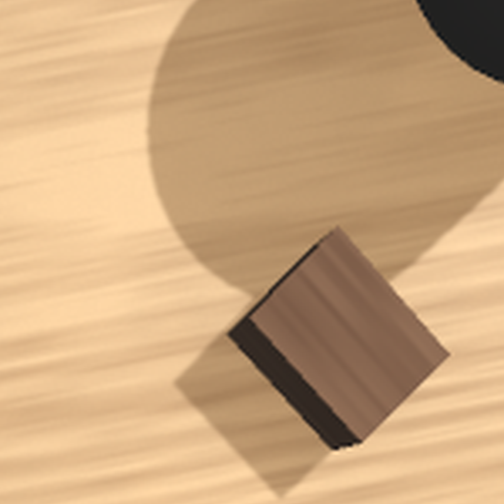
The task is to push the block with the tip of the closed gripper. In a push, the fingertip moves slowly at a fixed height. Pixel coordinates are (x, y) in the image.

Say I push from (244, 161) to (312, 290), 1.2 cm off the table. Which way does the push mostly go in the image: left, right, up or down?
down

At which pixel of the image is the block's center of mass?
(335, 344)

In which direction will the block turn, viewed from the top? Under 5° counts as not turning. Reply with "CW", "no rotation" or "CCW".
no rotation
